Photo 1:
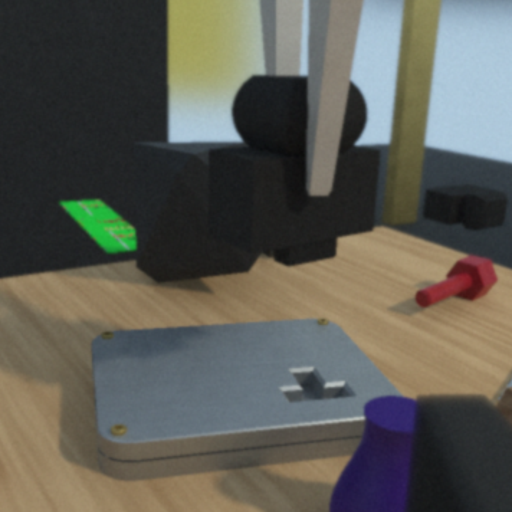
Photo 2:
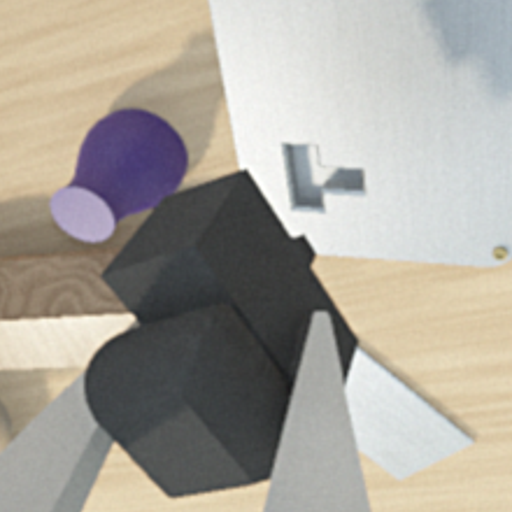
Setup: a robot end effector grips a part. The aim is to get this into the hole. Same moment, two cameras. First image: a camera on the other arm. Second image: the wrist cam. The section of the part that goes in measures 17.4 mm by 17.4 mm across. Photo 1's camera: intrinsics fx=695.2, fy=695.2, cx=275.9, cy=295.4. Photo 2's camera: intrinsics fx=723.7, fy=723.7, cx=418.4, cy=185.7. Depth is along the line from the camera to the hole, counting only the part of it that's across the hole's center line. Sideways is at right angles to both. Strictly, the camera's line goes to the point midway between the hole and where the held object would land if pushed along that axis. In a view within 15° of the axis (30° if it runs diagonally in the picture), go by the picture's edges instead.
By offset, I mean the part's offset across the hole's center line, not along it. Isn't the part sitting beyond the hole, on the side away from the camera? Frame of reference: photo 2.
No
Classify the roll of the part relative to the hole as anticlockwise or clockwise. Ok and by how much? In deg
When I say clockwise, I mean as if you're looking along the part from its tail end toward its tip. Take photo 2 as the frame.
23.5° anticlockwise
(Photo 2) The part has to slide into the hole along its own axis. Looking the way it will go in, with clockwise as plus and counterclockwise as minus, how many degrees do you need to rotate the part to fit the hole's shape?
+23.5°
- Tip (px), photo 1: [292, 254]
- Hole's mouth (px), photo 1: [311, 382]
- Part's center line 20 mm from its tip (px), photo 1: [295, 183]
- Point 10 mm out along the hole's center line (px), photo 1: [313, 352]
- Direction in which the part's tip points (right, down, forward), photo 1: [-0.04, 0.94, 0.34]
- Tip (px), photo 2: [276, 252]
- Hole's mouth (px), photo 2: [325, 180]
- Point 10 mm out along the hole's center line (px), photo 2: [314, 202]
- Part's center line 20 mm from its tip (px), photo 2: [240, 321]
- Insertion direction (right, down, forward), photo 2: [0.15, -0.54, 0.83]
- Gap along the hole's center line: 40.1 mm
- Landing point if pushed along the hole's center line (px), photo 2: [327, 153]
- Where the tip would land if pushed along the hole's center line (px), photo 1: [285, 383]
